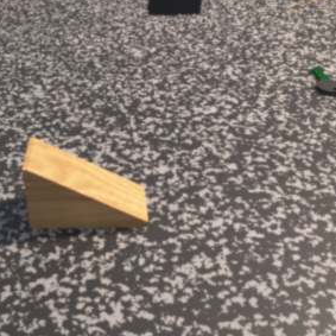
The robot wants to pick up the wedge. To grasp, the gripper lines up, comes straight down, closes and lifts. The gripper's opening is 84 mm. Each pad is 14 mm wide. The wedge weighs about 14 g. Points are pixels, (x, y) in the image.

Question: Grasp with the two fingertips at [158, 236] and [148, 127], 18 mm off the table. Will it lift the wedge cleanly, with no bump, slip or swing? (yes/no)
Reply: no
